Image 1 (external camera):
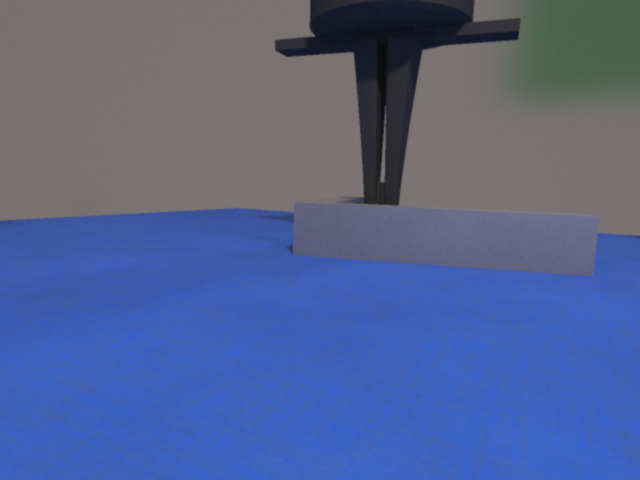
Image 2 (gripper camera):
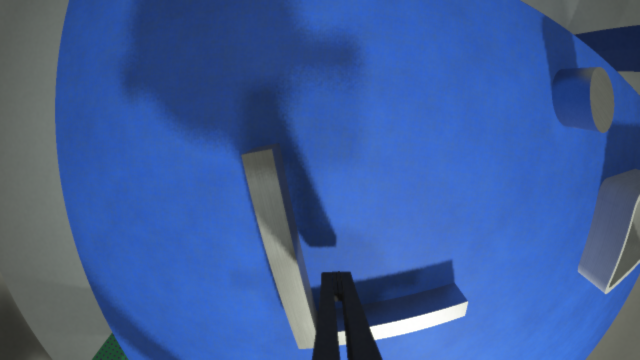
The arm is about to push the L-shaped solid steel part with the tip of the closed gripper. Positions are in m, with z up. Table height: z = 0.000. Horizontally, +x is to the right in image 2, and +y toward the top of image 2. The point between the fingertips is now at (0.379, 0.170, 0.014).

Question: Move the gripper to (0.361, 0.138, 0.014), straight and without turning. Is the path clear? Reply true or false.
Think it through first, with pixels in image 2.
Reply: Path of the gripper's tip: (335, 275) to (305, 313)
Height above the table: 0.014 m to 0.014 m
After 0.015 m, a finger hits the L-shaped solid steel part at (308, 306).
Answer: false
